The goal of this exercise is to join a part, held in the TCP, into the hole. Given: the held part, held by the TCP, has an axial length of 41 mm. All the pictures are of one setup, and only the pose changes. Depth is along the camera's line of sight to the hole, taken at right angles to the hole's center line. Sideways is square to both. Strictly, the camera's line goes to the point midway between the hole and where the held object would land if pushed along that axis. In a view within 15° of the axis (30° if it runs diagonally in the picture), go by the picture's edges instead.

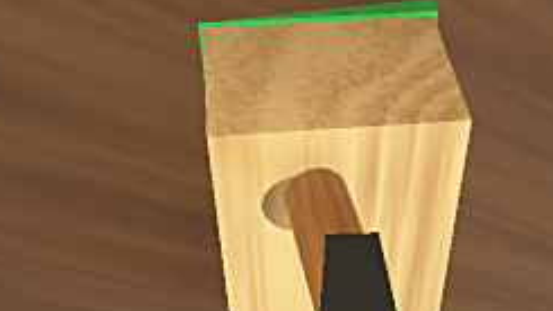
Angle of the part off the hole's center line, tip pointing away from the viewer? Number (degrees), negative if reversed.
+3
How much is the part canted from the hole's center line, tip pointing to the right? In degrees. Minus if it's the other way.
-6
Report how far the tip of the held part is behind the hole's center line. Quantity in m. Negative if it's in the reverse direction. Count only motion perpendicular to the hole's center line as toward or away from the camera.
-0.0038
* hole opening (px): (297, 204)
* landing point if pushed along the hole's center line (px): (313, 183)

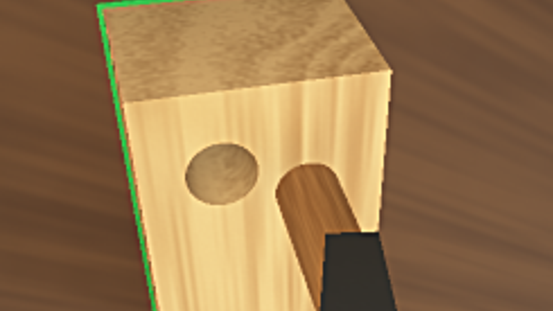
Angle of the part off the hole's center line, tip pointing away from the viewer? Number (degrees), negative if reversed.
-2
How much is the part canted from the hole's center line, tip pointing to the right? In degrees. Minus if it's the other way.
+1
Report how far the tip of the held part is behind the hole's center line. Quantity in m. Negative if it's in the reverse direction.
+0.0039
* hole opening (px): (222, 175)
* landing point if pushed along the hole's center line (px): (297, 167)

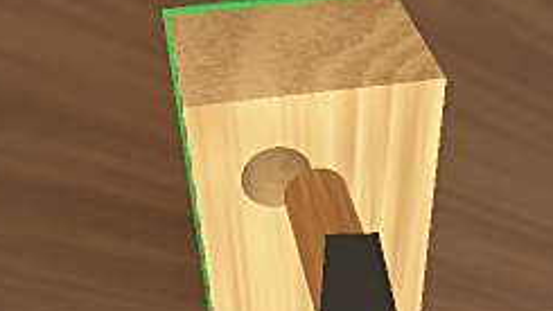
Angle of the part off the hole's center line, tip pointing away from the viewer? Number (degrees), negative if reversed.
0
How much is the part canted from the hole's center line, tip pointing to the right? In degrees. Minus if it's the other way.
0
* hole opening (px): (276, 177)
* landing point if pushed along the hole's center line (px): (308, 173)

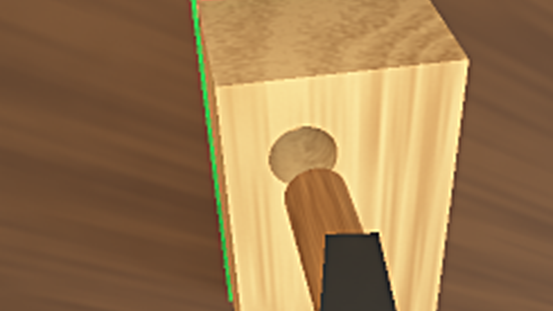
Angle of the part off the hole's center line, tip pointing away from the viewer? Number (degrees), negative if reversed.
0
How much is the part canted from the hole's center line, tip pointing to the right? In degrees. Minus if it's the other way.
0
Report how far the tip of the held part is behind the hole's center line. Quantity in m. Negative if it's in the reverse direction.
0.0000
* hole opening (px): (303, 157)
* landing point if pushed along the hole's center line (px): (303, 157)

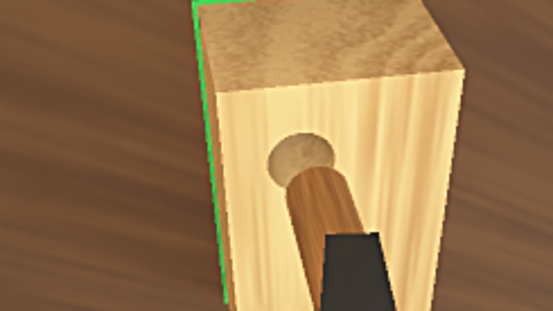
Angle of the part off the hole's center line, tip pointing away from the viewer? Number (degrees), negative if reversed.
0
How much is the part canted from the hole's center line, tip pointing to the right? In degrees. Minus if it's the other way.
+1
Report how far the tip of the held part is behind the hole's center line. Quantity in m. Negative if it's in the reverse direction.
-0.0021
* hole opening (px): (301, 162)
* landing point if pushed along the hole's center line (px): (303, 150)

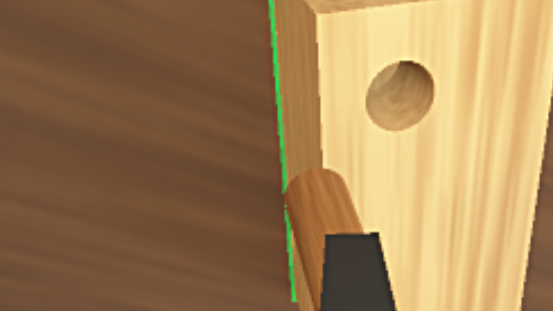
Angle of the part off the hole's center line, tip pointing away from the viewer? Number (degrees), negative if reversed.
-4
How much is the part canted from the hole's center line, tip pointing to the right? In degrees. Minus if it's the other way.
+7
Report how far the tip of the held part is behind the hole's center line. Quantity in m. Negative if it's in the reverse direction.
+0.0011
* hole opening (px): (400, 97)
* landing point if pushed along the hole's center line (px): (305, 174)

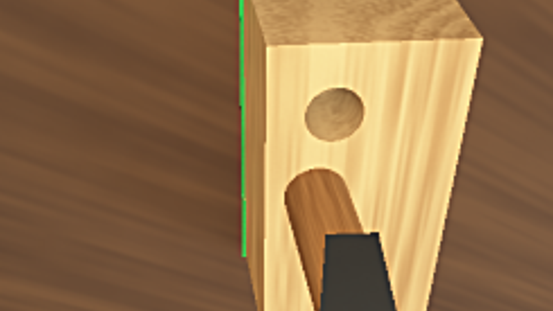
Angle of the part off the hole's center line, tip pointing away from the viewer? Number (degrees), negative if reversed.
0
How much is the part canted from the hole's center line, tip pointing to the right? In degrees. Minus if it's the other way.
0
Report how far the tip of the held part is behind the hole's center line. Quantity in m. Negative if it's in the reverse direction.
-0.0085
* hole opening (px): (334, 115)
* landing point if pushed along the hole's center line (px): (282, 92)

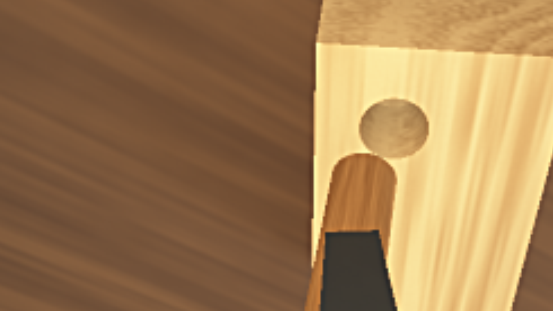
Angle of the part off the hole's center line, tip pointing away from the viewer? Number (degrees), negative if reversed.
-6
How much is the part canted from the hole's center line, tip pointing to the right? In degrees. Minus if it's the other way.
+4
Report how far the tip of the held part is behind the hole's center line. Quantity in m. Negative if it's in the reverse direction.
0.0000
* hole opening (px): (393, 129)
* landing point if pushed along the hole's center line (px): (367, 129)
